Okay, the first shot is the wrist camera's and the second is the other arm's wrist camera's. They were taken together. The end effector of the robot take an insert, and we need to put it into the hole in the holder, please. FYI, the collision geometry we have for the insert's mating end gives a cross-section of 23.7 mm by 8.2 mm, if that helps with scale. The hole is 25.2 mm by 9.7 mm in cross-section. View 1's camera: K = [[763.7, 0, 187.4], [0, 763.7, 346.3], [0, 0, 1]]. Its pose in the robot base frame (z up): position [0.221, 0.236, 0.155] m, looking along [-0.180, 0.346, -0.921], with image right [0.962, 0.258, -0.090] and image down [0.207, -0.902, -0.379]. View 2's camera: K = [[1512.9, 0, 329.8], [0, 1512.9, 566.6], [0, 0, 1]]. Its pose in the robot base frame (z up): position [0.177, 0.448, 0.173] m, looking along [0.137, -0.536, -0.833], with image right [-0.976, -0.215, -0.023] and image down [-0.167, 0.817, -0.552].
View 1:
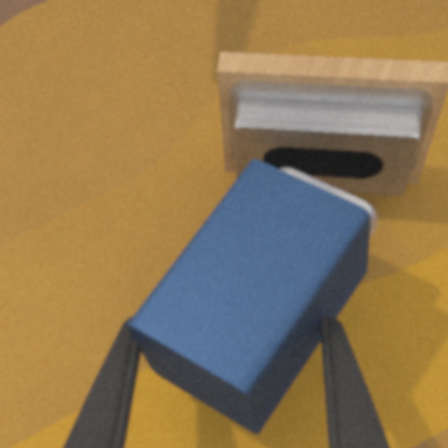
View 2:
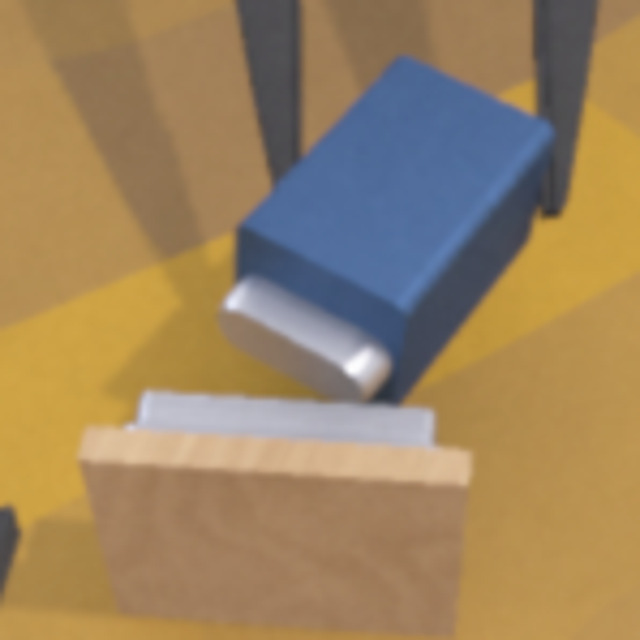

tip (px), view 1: [326, 195]
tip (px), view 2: [288, 357]
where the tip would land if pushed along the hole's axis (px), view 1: [330, 148]
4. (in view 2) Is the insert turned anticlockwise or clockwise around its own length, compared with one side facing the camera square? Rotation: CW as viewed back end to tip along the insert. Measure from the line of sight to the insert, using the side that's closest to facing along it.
clockwise
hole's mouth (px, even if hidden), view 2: [291, 451]
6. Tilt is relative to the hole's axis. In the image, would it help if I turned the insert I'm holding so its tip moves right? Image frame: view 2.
Yes
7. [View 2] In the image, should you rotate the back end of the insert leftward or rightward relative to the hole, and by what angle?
Leftward, 26.6°
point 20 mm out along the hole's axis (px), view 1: [314, 246]
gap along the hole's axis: 11.4 mm
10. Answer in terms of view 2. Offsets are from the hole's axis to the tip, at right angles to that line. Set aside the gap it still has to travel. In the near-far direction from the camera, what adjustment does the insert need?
Move it farther from the camera.
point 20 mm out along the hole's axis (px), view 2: [307, 335]
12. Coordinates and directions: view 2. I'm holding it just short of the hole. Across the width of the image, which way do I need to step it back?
To the right.
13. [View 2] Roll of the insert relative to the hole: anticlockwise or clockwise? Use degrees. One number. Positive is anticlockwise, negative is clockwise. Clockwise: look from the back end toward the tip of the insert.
5.5
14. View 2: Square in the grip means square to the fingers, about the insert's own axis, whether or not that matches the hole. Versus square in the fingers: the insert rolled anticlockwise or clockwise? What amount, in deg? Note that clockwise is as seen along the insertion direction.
anticlockwise, 5.9°
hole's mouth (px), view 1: [322, 163]
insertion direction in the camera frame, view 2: [-0.10, 0.83, -0.55]
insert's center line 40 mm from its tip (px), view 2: [442, 178]
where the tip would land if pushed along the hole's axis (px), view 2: [278, 425]
